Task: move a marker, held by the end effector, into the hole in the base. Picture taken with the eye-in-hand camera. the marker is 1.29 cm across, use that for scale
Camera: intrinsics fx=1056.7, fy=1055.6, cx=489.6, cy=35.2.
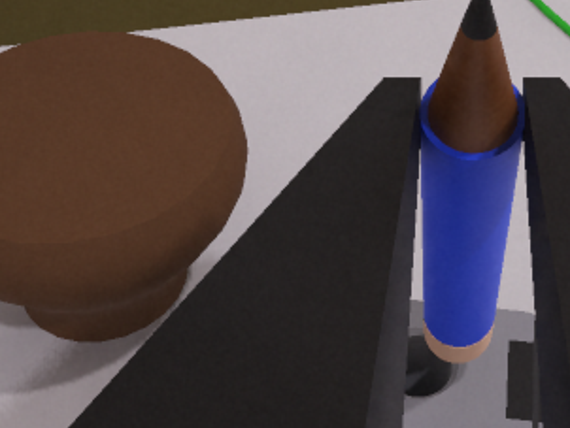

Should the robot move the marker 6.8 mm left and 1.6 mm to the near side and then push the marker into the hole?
Not yet. Swing the marker's tail end 18° to the far side, pivoting on its lower end. Then make that move, and slide it straight in.
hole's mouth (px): (417, 362)
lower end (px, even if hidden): (458, 330)
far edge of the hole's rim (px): (422, 332)
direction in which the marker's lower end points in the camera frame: [-0.05, 0.54, 0.84]
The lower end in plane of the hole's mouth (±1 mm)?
no
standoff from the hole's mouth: 9.7 mm
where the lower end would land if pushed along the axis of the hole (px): (453, 359)
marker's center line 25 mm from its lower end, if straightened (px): (471, 245)
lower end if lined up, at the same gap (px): (421, 332)
